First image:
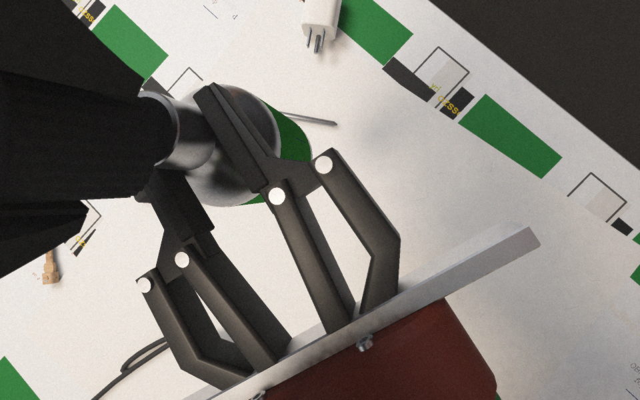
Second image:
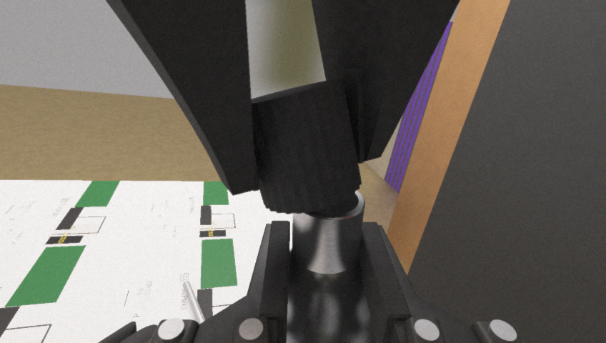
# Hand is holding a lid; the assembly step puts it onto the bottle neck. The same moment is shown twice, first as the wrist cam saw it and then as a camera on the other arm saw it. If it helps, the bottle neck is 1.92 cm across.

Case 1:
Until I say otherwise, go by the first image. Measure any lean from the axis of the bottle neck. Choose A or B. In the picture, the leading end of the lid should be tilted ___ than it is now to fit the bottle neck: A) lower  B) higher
A
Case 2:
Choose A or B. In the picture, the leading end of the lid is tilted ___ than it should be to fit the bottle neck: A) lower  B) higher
B
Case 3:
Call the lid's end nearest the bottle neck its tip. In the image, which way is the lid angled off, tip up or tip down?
Tip up
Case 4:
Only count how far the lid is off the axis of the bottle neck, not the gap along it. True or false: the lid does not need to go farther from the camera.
True
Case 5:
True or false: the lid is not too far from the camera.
False
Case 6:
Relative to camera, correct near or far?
Near
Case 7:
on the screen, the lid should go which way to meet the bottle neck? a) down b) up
b
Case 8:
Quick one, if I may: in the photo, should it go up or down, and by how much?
Up, 5 mm
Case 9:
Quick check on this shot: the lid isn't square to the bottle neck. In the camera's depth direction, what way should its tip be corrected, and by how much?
Away from the camera, 16°
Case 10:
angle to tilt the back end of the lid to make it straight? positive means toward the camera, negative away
+16°
